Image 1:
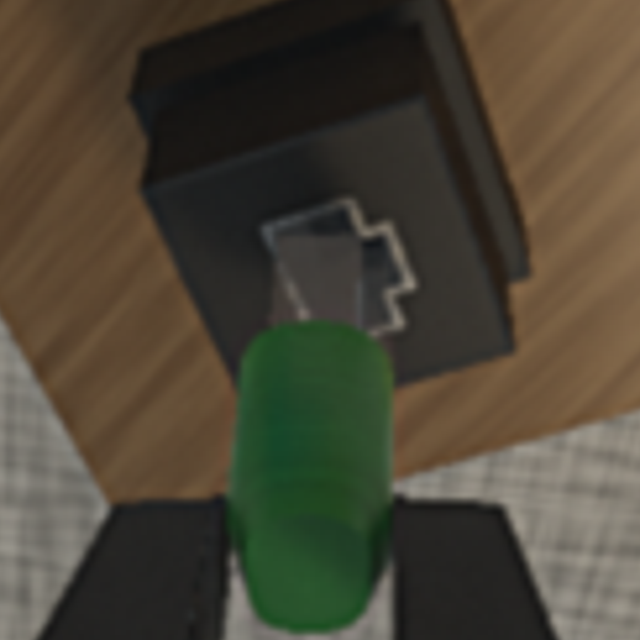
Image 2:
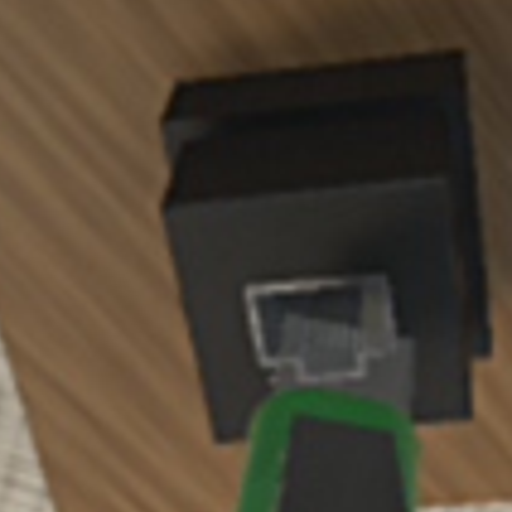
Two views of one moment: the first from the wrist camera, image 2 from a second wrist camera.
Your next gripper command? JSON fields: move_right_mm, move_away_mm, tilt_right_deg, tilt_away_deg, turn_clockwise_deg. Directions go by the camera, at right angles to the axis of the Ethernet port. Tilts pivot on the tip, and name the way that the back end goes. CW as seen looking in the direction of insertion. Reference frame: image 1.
{"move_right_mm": 0.9, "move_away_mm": 2.3, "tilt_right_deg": 0, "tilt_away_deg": 0, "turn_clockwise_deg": -19}

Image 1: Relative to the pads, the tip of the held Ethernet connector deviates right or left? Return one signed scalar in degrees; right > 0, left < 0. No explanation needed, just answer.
-0.6
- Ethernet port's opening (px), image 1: [333, 277]
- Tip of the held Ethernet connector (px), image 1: [322, 296]
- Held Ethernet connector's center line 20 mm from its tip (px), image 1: [315, 434]
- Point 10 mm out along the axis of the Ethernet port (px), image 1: [331, 338]
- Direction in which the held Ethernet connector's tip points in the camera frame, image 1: [-0.01, -0.64, 0.77]
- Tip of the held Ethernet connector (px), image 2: [343, 357]
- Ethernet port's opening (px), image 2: [322, 320]
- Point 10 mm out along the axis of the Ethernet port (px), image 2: [314, 374]
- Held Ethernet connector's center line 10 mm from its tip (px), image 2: [337, 415]
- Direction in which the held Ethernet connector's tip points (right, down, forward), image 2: [0.03, -0.62, 0.79]
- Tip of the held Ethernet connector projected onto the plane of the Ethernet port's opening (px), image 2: [348, 318]
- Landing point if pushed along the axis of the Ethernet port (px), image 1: [324, 253]

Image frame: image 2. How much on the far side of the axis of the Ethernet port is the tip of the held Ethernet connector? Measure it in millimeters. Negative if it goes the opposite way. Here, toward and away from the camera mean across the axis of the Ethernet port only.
-0.5
